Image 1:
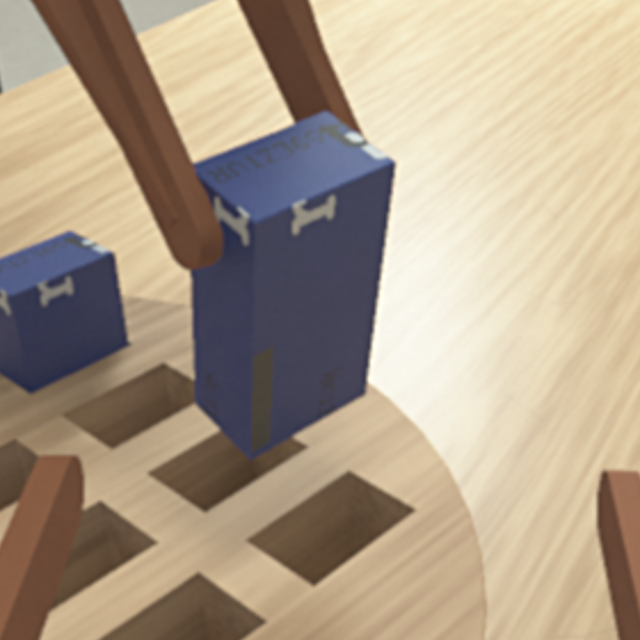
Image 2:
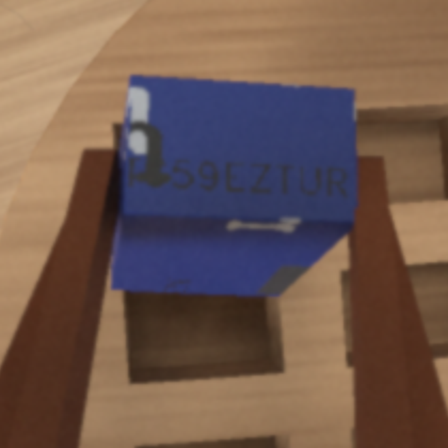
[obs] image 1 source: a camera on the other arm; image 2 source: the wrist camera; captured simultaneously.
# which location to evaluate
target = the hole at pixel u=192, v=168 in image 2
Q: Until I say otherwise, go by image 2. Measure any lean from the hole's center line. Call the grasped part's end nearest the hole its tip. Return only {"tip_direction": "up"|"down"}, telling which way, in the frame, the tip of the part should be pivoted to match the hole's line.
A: {"tip_direction": "up"}
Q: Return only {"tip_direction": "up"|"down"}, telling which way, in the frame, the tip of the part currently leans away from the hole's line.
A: {"tip_direction": "down"}
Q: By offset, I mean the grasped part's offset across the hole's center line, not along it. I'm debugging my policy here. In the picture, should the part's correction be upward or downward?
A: Upward
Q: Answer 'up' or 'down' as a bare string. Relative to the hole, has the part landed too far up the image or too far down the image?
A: down
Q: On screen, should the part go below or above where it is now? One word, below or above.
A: above
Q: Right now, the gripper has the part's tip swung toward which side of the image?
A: Left
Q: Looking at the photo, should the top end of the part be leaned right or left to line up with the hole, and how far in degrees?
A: Left, 4°
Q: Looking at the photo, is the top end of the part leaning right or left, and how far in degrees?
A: Right, 4°
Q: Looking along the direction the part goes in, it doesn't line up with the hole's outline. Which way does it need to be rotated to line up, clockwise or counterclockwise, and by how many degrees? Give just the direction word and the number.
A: counterclockwise 6
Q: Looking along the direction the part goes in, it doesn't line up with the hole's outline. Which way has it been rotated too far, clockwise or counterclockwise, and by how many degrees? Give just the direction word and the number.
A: clockwise 6
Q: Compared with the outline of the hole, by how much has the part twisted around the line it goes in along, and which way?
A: Clockwise, 6°.
